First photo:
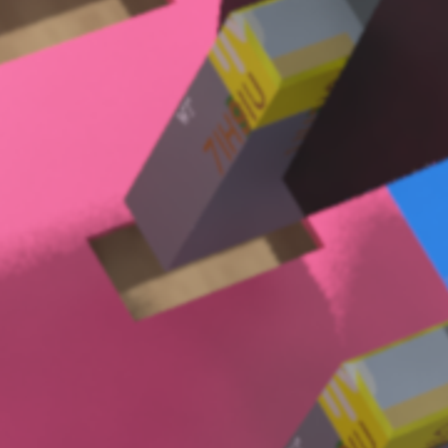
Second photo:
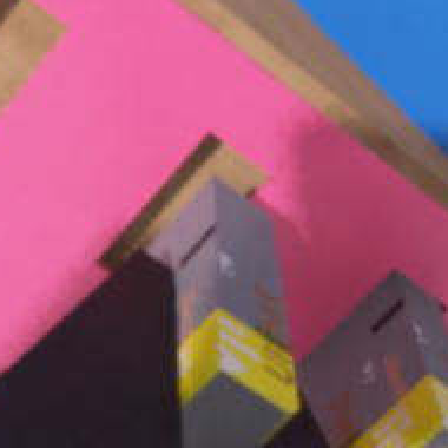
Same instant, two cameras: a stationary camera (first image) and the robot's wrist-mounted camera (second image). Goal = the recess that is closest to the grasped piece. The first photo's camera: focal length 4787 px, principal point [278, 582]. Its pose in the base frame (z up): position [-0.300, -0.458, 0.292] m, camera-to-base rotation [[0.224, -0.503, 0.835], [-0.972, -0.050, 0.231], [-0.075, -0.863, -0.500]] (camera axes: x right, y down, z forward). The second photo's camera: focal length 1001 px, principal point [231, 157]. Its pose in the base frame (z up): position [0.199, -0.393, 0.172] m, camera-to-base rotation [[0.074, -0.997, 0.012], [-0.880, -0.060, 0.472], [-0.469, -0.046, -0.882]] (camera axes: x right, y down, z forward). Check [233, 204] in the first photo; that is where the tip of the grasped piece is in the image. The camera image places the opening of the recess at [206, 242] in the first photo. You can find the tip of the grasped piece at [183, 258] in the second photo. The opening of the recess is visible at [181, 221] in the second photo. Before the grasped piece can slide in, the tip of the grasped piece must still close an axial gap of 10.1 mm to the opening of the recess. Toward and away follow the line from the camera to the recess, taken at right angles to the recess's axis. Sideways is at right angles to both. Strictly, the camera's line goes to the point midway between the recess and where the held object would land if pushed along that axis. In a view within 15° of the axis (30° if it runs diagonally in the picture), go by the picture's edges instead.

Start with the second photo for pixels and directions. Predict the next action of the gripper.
It's lined up and straight, so guide it straight in.

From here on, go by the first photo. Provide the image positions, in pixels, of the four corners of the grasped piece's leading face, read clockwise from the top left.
[128, 206], [299, 141], [337, 202], [165, 268]

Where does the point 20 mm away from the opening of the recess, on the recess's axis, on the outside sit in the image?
[259, 157]

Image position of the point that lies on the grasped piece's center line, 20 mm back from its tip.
[288, 116]

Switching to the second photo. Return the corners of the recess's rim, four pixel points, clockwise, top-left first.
[209, 130], [273, 178], [156, 305], [93, 263]

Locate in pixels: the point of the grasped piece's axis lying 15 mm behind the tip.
[181, 318]

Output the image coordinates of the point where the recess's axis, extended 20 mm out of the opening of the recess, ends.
[179, 294]

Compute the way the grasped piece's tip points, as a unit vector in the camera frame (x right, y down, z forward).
[-0.03, -0.41, 0.91]

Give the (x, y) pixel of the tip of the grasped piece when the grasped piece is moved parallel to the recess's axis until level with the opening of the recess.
[184, 224]

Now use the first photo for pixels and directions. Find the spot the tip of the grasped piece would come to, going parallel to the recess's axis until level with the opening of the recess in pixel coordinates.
[207, 246]
